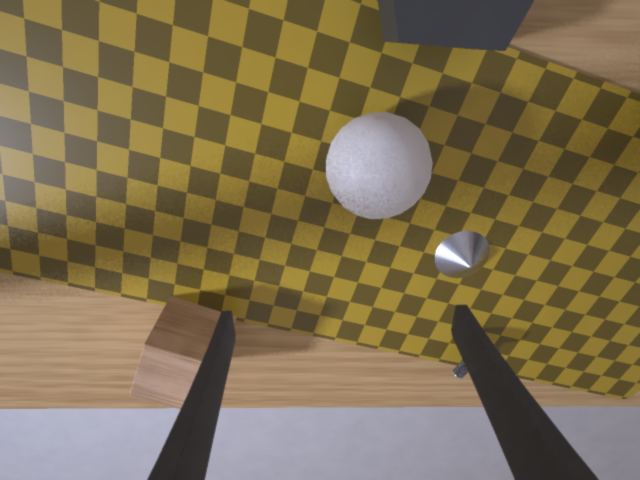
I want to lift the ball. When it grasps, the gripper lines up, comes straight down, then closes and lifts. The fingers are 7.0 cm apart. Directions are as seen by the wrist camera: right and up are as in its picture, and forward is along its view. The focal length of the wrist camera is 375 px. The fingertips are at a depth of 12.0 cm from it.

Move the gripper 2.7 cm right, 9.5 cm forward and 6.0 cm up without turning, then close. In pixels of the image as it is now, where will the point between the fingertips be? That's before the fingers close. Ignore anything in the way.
(380, 180)

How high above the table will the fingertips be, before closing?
3.5 cm

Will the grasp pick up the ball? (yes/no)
yes

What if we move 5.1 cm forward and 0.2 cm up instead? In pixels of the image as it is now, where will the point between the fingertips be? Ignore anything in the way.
(336, 293)

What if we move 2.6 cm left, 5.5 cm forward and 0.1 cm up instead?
(281, 293)

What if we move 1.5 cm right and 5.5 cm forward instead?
(369, 295)

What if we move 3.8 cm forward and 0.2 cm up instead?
(338, 295)

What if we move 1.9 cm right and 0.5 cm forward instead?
(400, 317)

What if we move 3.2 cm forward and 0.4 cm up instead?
(339, 293)

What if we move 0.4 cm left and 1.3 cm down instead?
(332, 362)

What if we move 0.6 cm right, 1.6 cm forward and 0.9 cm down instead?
(357, 335)
